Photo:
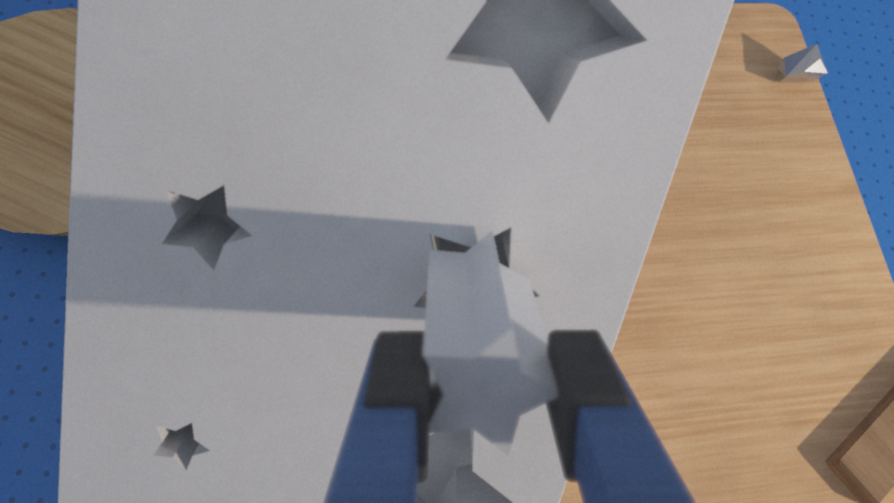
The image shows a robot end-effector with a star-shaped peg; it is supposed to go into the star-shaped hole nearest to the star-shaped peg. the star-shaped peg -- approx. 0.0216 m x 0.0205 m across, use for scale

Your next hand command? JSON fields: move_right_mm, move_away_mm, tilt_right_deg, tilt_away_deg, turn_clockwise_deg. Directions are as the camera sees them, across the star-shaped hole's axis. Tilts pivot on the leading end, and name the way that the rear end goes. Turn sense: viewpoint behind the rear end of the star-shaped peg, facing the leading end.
{"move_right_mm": 0.0, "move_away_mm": 1.3, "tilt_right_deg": 0, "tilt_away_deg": 0, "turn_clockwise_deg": 13}
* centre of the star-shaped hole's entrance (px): [474, 282]
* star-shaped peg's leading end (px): [474, 279]
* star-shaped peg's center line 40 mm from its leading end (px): [484, 380]
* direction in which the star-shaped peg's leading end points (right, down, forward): [0.00, -0.34, 0.94]
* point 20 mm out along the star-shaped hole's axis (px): [479, 324]
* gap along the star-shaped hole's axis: 2 mm
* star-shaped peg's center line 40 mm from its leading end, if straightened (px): [484, 380]
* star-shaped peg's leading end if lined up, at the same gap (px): [475, 285]
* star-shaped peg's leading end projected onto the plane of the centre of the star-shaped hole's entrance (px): [474, 276]
